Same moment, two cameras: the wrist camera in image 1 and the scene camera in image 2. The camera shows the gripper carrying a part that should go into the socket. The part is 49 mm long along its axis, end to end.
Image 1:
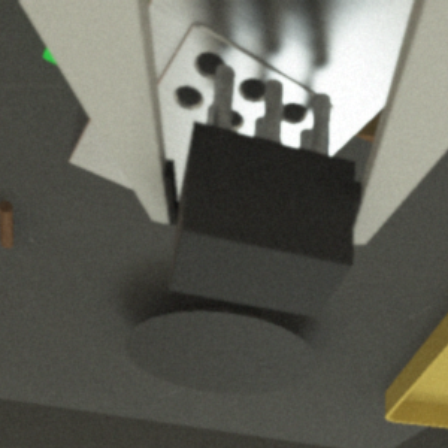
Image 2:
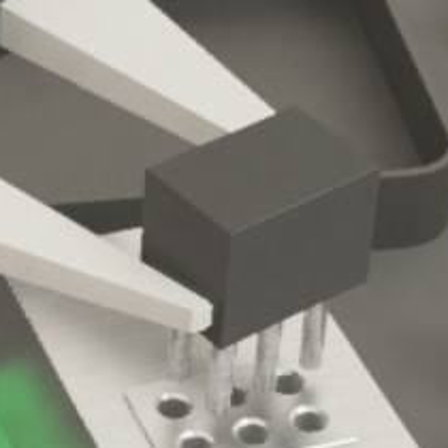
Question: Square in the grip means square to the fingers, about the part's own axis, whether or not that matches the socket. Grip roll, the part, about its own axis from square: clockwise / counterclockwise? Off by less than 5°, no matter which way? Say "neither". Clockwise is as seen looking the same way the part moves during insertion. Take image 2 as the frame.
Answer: Clockwise

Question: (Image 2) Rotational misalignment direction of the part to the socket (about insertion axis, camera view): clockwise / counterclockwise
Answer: counterclockwise

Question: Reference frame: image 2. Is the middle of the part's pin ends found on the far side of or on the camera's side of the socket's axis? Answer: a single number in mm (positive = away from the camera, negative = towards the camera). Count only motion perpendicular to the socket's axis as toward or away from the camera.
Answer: 8.8

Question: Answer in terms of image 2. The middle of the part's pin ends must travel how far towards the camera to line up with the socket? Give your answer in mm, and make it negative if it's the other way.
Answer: 8.8

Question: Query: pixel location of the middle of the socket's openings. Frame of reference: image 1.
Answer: (241, 105)

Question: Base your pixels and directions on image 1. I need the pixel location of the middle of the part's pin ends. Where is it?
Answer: (268, 104)

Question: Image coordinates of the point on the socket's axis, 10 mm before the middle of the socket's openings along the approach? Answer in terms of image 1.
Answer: (238, 137)

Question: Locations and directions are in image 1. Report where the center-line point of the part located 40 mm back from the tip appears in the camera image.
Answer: (259, 243)

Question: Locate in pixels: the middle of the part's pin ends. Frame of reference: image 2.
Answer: (244, 369)

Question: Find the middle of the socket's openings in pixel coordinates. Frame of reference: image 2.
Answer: (241, 412)

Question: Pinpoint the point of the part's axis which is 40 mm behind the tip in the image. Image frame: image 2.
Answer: (260, 207)

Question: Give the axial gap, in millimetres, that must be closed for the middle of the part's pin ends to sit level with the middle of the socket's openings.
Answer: 3.8 mm

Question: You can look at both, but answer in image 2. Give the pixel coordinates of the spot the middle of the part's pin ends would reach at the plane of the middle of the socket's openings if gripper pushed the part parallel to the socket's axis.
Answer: (243, 384)

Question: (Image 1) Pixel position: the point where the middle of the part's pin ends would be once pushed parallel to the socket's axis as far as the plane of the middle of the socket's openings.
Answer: (269, 92)
